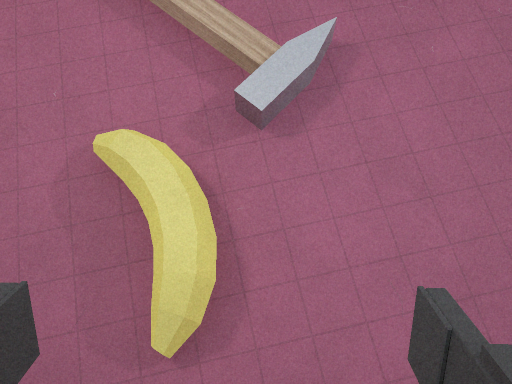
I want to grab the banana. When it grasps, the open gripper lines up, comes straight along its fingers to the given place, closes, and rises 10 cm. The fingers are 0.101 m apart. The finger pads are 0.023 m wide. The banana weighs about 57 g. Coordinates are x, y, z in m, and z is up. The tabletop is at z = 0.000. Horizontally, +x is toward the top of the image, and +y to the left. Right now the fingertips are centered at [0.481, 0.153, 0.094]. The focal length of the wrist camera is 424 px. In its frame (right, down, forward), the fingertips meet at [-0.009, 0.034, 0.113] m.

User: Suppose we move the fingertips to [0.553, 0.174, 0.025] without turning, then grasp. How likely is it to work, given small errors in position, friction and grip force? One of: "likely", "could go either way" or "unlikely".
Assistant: could go either way

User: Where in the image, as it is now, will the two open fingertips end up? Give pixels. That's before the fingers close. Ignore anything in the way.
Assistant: [90, 179] and [299, 182]
